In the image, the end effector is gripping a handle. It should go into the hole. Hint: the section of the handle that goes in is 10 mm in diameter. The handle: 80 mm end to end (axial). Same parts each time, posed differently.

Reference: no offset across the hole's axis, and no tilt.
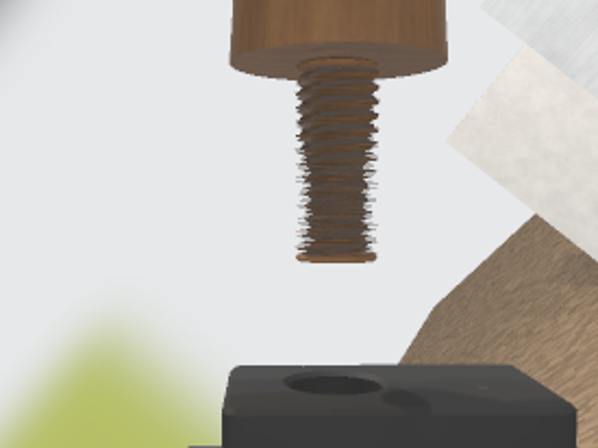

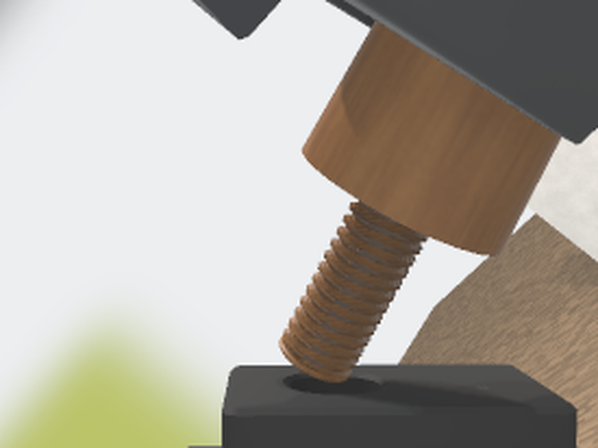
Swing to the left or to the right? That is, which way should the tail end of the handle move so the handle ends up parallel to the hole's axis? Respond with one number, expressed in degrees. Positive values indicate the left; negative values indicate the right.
26
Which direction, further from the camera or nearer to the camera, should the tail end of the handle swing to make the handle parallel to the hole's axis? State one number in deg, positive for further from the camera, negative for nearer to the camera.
15
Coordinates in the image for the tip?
(313, 359)
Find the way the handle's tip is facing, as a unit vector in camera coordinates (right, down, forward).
[-0.42, 0.83, 0.35]

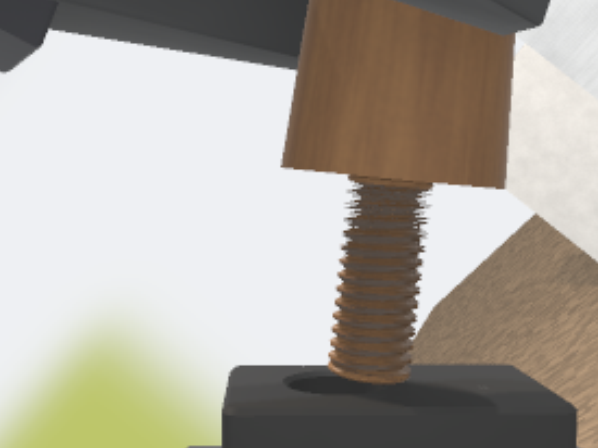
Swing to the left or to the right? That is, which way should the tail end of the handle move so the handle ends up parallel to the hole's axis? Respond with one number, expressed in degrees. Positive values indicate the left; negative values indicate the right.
6
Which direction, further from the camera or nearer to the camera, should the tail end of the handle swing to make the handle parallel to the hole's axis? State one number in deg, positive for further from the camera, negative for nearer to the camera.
2
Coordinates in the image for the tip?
(368, 372)
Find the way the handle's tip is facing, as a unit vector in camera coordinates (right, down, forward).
[-0.09, 0.98, 0.16]

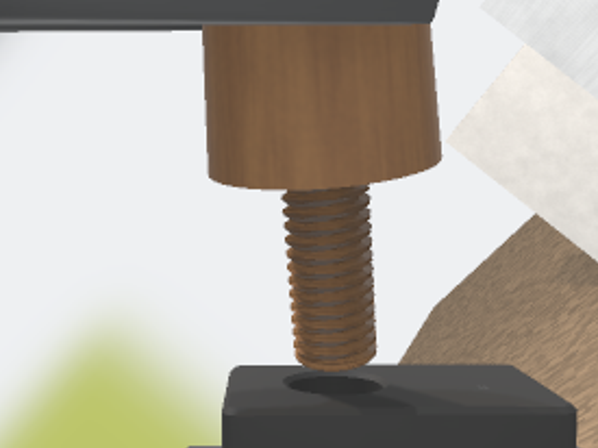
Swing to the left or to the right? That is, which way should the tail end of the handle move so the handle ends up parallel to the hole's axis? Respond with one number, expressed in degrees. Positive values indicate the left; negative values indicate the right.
-4
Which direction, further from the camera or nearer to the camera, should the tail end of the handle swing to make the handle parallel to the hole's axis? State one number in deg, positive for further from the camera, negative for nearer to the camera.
14
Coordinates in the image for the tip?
(335, 354)
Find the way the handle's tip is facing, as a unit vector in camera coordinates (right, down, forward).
[0.08, 0.94, 0.34]

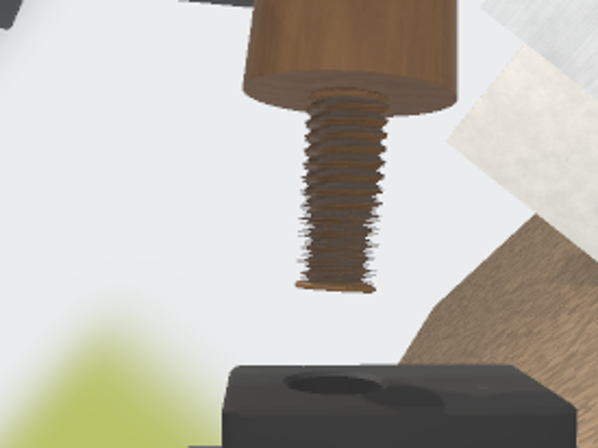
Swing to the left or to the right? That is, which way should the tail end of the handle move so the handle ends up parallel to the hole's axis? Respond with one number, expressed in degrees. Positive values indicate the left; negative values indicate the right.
4
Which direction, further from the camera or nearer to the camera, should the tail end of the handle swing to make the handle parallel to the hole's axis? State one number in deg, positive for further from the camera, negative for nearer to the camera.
-4
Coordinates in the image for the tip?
(334, 289)
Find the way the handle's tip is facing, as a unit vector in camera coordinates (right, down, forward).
[-0.07, 1.00, 0.04]

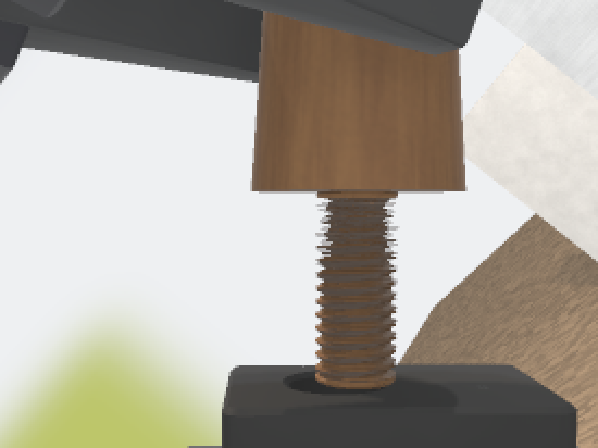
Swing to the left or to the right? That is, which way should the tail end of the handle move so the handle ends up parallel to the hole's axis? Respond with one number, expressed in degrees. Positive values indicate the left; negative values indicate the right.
0
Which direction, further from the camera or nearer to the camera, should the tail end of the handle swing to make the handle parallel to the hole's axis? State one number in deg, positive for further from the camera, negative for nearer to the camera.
0
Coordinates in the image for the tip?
(355, 380)
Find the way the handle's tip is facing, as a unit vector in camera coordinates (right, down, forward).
[0.00, 0.99, 0.11]

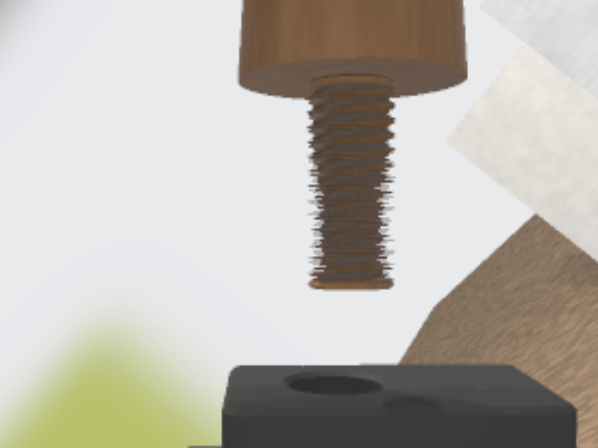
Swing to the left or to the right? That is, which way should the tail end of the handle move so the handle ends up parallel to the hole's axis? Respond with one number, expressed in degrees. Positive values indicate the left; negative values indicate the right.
0
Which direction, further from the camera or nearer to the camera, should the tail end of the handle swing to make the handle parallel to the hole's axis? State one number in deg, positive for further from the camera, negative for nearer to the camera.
-2
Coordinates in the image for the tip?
(350, 287)
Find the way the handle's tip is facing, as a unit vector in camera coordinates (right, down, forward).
[0.01, 1.00, 0.08]
